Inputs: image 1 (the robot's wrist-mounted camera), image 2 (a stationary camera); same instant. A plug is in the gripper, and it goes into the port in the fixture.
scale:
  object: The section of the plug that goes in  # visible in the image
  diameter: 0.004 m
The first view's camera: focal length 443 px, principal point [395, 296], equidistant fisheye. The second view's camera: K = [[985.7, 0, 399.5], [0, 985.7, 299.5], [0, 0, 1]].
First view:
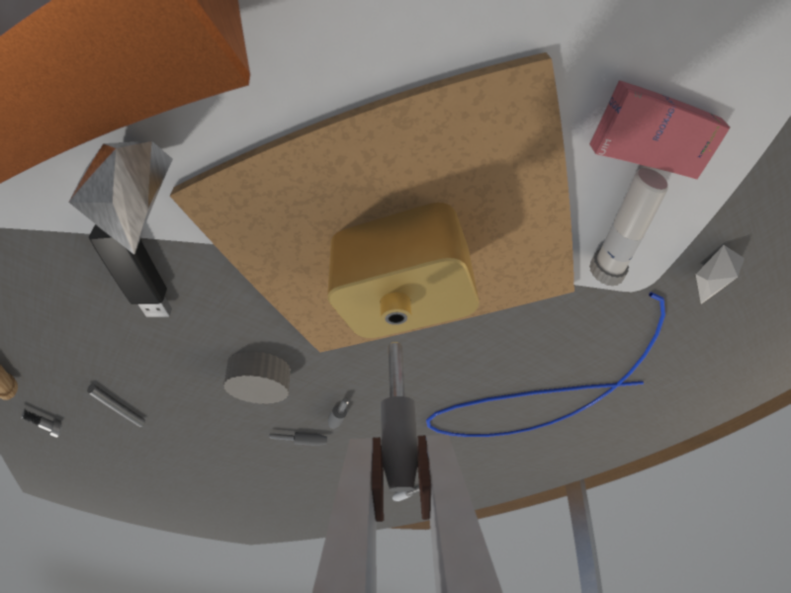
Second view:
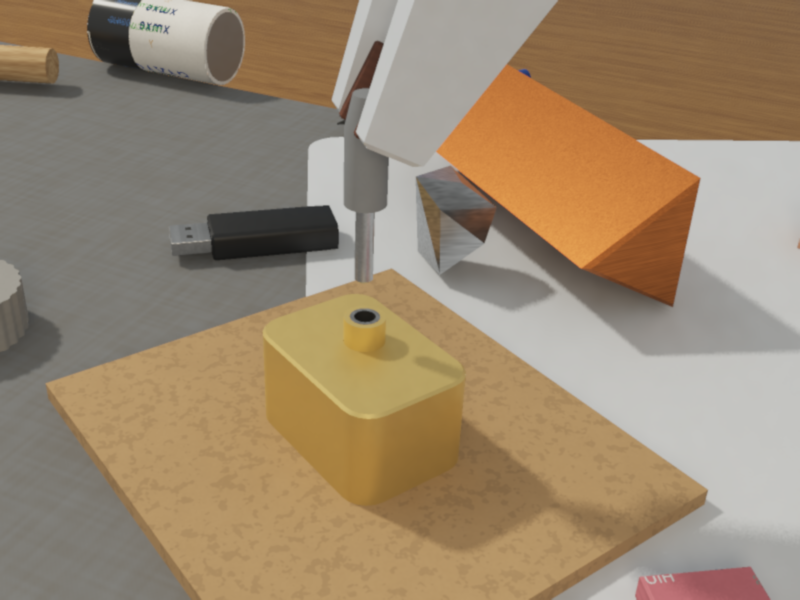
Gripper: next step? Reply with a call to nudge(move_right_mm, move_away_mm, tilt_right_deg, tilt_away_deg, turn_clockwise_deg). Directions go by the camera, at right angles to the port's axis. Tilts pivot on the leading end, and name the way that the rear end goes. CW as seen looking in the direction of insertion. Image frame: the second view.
nudge(0.5, -0.7, 0, -1, 0)
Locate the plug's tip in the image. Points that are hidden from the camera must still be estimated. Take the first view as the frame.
[395, 344]
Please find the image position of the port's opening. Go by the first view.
[396, 318]
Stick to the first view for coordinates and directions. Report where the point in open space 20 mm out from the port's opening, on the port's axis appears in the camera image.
[399, 380]
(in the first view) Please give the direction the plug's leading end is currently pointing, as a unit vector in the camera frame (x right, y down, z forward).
[-0.04, -0.80, 0.60]
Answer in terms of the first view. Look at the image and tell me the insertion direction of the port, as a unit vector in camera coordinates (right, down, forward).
[-0.05, -0.80, 0.60]
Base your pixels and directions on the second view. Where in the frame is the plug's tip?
[363, 280]
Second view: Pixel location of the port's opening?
[364, 316]
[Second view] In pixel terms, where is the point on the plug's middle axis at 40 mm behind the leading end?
[367, 99]
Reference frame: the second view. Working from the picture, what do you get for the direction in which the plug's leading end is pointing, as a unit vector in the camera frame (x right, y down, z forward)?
[-0.04, 0.86, 0.51]
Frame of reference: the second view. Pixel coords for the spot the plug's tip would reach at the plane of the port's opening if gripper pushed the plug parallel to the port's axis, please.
[362, 314]
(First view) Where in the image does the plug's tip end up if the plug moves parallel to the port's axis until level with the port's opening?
[393, 319]
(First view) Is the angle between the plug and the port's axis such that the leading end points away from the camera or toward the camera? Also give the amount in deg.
0°
